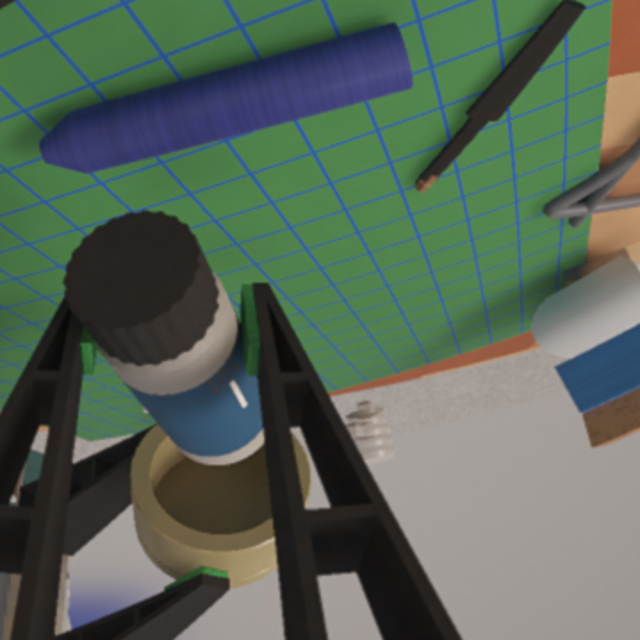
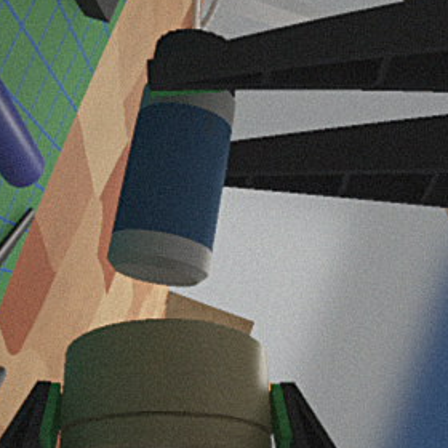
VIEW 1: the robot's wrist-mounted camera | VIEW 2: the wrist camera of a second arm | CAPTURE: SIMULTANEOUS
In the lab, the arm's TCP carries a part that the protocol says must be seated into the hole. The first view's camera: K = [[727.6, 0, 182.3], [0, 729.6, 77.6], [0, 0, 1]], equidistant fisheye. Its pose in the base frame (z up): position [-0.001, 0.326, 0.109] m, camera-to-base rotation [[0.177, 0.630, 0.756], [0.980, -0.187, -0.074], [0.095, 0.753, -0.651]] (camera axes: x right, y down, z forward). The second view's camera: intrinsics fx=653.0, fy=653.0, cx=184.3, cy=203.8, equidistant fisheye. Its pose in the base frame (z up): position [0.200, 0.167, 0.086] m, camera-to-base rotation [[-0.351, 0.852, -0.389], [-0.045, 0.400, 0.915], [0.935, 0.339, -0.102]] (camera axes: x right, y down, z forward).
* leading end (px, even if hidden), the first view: (223, 418)
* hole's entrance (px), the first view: (221, 473)
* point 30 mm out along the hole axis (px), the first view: (226, 402)
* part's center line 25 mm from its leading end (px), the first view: (192, 368)
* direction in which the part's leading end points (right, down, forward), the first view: [0.28, 0.74, 0.61]
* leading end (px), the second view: (155, 276)
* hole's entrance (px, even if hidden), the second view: (165, 359)
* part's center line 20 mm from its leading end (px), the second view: (170, 195)
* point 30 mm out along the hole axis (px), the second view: (166, 241)
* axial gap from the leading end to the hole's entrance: 20.6 mm
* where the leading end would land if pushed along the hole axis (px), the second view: (154, 359)
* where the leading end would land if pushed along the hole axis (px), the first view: (220, 464)
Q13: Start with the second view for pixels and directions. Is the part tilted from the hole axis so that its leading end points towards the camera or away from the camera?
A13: away
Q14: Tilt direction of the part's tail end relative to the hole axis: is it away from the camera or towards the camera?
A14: towards
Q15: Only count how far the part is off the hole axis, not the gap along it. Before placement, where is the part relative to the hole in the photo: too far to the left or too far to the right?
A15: It's too far to the left.
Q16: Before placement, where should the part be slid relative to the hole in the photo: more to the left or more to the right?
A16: It should be slid more to the right.
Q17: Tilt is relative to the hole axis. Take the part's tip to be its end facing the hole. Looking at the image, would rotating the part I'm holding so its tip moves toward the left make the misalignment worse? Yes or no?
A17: Yes
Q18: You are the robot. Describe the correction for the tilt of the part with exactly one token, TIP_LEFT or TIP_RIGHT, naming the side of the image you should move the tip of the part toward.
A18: TIP_RIGHT
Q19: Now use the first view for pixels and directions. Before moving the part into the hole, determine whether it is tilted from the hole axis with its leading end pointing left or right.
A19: right
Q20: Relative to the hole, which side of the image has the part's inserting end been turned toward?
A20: Right
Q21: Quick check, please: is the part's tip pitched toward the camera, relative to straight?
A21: No
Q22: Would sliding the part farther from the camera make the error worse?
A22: Yes
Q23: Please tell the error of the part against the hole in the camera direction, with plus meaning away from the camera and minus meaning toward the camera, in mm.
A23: +2.4 mm
